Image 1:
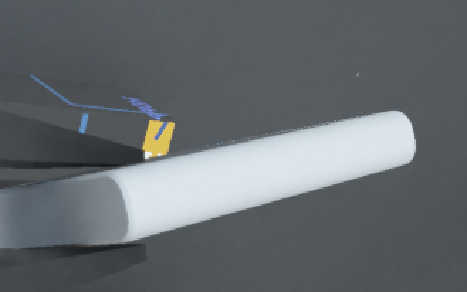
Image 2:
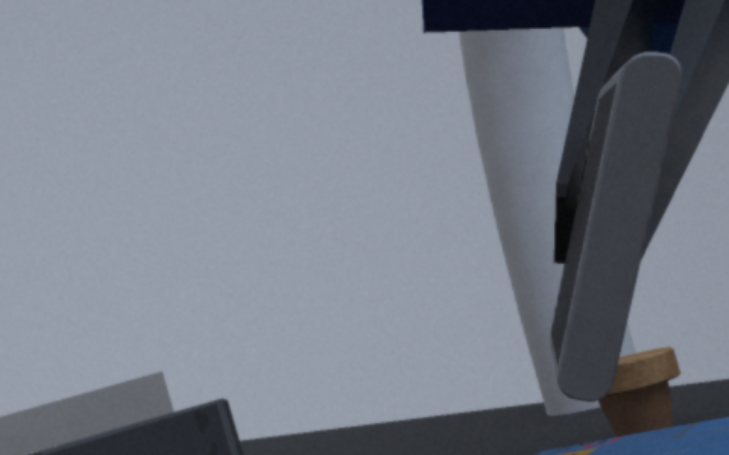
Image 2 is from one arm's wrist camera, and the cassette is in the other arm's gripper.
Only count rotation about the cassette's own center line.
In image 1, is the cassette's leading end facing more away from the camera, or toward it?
Away
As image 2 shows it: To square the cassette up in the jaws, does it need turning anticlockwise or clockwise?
Anticlockwise
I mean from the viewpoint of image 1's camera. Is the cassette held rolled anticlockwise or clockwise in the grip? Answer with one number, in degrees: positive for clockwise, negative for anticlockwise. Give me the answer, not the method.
-4
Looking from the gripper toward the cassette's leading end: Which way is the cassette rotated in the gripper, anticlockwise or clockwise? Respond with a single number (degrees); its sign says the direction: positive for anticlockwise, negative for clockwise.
4
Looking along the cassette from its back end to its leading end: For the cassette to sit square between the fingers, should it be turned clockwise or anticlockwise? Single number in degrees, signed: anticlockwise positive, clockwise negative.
-4
